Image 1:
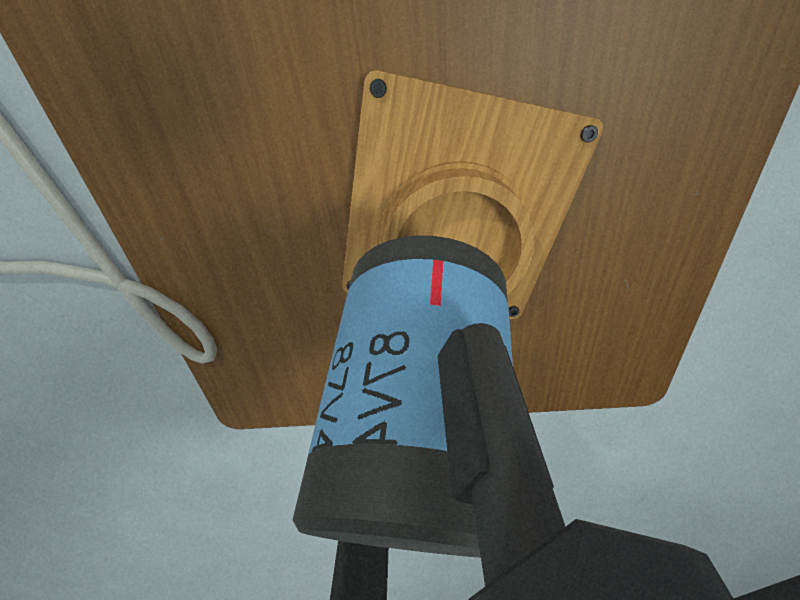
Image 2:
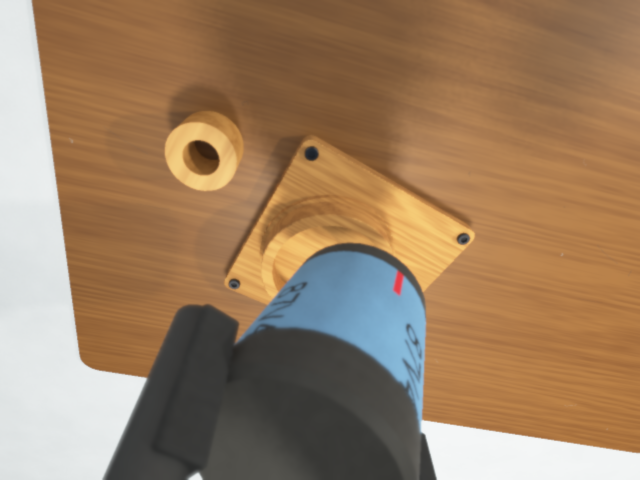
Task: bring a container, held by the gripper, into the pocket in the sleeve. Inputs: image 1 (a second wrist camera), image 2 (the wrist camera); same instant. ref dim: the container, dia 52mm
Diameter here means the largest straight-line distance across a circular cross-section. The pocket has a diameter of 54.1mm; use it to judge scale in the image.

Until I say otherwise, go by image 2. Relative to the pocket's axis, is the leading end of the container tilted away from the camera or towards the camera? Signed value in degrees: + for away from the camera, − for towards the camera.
+15
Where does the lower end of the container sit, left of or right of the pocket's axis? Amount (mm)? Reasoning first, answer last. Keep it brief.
Leading end at [356, 304], pocket at [328, 274]
Gap along the axis ≈ 34.9 mm
Pushed straight in, it lands at [348, 253]
Its miss has a component of 22.8 px right
Scale that way ≈ 2.11 px/mm
Offset = 22.8 / 2.11 = 10.8 mm
=> Right, 10.8 mm
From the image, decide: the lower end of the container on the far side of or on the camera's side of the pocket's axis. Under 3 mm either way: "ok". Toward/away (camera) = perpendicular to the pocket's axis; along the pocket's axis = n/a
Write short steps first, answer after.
Image 2: leading end at [356, 304], pocket at [328, 274]
Image 1: leading end at [428, 286], pocket at [457, 253]
Let g be the gap along the axis, d the offset away from image 2's camera, and s the offset to the right in image 2
s ≈ 10.8 mm
In image 2 it looks 12.2 mm out along the axis: 0.61 g + 0.79 d - 0.04 s = 12.2
In image 1 it looks -12.6 mm across the axis (right is positive): 0.99 d - 0.15 s = -12.6
Solving: g = 35.1 mm, d = -11.1 mm
=> Camera's side
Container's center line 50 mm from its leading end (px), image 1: [415, 435]
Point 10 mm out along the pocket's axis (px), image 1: [460, 264]
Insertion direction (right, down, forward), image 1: [0.00, -0.55, 0.84]
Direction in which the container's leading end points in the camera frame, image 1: [0.10, -0.80, 0.59]
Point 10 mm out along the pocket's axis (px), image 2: [328, 287]
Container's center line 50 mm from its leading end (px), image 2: [320, 393]
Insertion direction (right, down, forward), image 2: [0.00, -0.55, 0.84]
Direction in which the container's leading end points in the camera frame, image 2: [0.29, -0.34, 0.89]
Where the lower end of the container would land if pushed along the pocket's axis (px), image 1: [424, 243]
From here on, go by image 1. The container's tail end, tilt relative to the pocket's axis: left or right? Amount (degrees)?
Left, 10 degrees
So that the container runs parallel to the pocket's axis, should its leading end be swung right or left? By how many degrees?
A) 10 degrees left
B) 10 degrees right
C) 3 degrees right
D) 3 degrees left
A
